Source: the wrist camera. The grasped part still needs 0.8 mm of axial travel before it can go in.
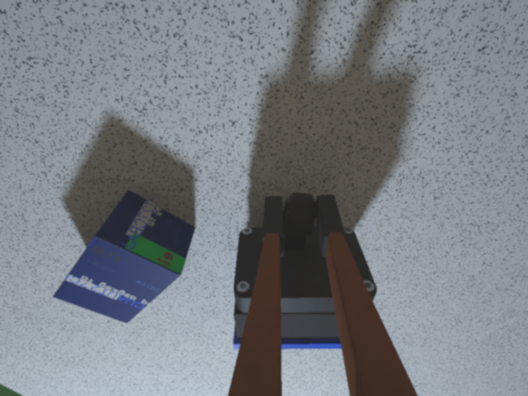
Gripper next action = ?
Tilt the grasped part's rear end 5° left and 4° to the near side, pivoting on its tip. Twist it 2° counterclockwise, as seen from its rear end. Shift the grasped part 0.7 mm to the near side. Then slide it straight in.
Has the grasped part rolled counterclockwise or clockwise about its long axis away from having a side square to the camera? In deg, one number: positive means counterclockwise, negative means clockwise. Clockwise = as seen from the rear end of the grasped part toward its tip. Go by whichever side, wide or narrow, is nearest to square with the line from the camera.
10
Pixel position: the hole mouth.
[293, 246]
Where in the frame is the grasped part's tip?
[293, 245]
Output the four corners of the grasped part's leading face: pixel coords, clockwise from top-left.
[283, 241], [302, 243], [303, 248], [283, 246]
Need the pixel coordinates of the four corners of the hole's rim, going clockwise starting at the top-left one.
[283, 243], [303, 243], [304, 249], [283, 250]
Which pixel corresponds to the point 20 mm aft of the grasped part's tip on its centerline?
[298, 220]
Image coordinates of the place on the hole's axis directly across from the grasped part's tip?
[293, 246]
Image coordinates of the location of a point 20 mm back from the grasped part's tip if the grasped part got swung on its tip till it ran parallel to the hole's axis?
[295, 221]
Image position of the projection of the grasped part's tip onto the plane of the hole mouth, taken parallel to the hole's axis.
[293, 245]
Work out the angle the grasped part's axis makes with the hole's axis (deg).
6
